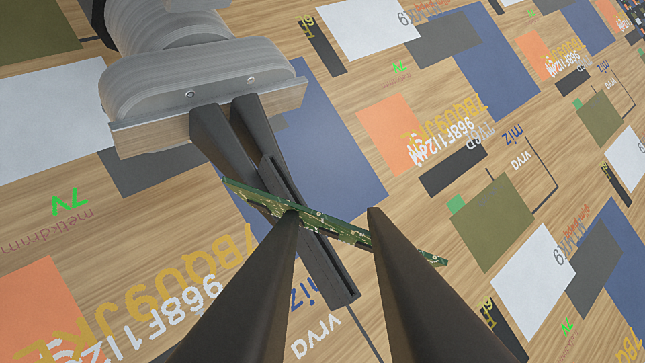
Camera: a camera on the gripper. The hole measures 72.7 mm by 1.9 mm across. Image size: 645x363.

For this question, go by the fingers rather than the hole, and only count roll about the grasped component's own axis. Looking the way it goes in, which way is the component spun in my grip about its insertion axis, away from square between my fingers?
Clockwise
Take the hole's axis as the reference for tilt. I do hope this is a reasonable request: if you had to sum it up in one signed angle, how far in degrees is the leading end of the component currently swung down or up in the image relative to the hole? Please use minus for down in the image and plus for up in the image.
+13°
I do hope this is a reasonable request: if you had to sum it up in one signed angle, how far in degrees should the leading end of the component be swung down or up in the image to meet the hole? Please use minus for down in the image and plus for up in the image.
-13°
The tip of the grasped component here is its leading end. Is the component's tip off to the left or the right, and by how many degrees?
The right, 21°
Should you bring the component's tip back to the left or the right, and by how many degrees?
The left, 21°
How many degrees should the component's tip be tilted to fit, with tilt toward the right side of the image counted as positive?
-21°
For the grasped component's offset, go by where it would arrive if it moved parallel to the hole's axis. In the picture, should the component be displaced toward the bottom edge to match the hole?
No
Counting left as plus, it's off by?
-6 mm
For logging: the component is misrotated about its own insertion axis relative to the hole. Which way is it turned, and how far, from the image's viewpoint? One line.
counterclockwise 38 degrees
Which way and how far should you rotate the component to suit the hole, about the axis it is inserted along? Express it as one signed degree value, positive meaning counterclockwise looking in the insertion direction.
-38°
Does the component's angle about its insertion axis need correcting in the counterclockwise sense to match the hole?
No.
